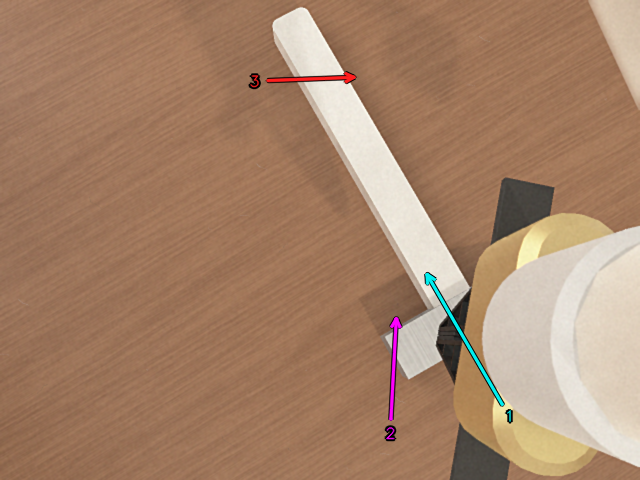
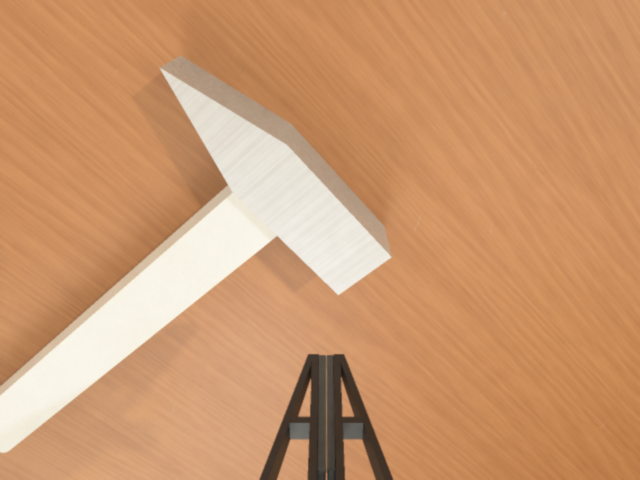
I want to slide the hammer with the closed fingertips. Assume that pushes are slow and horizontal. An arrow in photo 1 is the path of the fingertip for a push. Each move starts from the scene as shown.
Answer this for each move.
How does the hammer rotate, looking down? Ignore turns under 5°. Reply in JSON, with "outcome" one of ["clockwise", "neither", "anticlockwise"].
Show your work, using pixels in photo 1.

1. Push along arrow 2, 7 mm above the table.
Center of mass: (445, 302)
Path: (390, 419) to (396, 318)
Looking along the push, its line passes 31 mm left of the center of mass.
Pushing on the left turns it clockwise.
Answer: {"outcome": "clockwise"}

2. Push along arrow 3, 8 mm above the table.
Center of mass: (445, 302)
Path: (268, 80) to (353, 77)
Looking along the push, its line passes 159 mm left of the center of mass.
Pushing on the left turns it clockwise.
Answer: {"outcome": "clockwise"}
